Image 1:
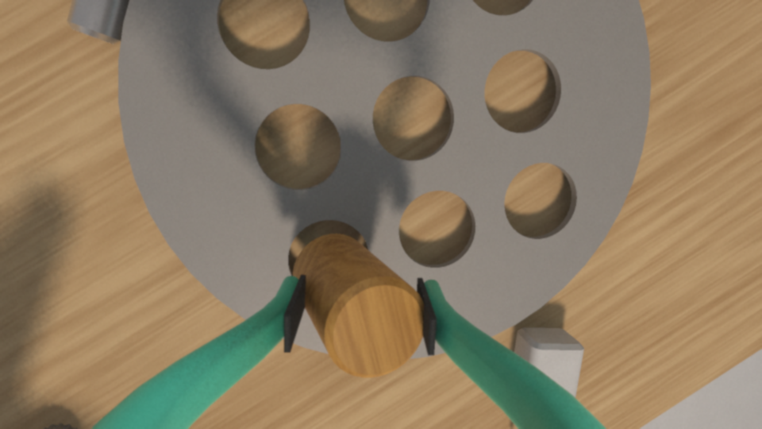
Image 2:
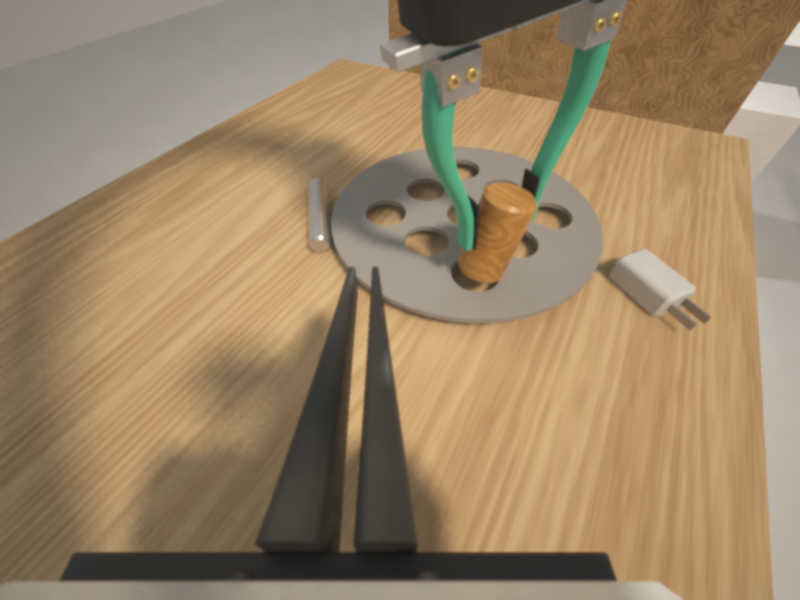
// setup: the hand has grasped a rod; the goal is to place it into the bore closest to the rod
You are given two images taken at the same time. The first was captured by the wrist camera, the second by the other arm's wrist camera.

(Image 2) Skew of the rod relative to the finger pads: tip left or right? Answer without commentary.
Left

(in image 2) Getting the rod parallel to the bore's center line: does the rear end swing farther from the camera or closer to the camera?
Closer

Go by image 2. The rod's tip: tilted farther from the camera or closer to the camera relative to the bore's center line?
Closer

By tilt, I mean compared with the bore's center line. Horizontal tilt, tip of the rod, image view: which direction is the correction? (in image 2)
Right

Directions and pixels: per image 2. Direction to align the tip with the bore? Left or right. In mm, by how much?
2.3 mm left

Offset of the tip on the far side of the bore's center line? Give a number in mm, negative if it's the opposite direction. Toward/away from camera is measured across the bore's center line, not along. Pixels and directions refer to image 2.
-1.4

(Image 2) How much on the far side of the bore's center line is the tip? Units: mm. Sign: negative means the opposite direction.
-1.4
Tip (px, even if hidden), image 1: [331, 271]
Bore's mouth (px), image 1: [329, 259]
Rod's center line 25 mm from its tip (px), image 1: [348, 292]
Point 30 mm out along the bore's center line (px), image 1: [333, 283]
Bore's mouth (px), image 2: [475, 273]
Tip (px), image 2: [479, 268]
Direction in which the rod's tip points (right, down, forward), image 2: [-0.15, 0.70, 0.70]
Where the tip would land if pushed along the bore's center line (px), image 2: [478, 275]
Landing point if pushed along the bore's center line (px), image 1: [330, 265]
